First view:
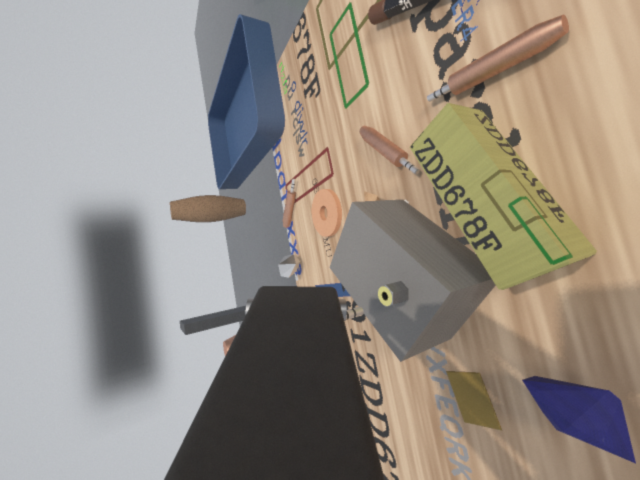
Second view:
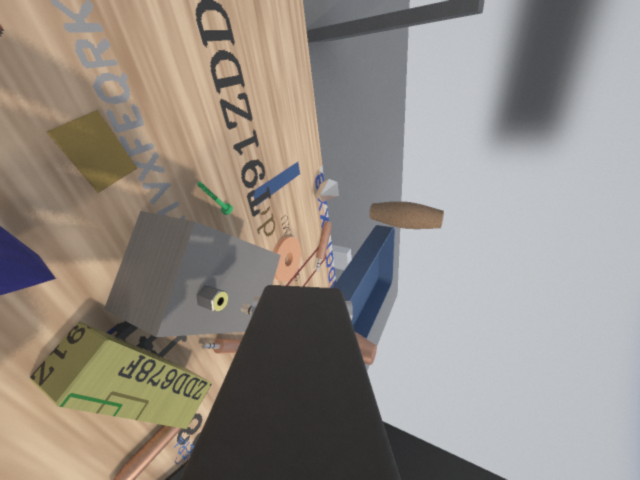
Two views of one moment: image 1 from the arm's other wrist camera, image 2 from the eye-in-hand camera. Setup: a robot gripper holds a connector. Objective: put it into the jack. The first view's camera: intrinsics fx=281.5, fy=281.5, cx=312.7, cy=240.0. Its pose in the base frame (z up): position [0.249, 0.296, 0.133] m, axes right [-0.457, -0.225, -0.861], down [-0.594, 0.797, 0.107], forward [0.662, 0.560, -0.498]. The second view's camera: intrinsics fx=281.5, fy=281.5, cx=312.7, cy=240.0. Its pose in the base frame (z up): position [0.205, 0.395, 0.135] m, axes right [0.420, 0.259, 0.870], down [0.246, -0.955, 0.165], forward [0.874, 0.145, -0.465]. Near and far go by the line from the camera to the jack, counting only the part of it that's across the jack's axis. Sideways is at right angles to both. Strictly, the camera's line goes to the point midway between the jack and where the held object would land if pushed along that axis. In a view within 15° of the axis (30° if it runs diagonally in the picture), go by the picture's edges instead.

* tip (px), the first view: (361, 310)
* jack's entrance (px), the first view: (384, 296)
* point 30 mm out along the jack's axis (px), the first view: (326, 312)
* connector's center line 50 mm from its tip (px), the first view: (238, 347)
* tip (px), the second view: (242, 307)
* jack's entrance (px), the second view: (220, 301)
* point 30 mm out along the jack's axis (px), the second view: (276, 322)
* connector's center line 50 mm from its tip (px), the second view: (361, 350)
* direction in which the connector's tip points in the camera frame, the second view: [-0.87, -0.17, 0.46]
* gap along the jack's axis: 14.3 mm
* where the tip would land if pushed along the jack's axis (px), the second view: (217, 297)
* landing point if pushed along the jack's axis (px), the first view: (387, 302)
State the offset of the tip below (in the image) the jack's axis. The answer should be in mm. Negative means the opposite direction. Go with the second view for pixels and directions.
-0.9
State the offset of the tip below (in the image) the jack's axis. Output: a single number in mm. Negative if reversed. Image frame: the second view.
-0.9
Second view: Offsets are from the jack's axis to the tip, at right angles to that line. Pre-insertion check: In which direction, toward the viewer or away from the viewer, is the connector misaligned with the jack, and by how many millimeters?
Toward the viewer, 2.8 mm
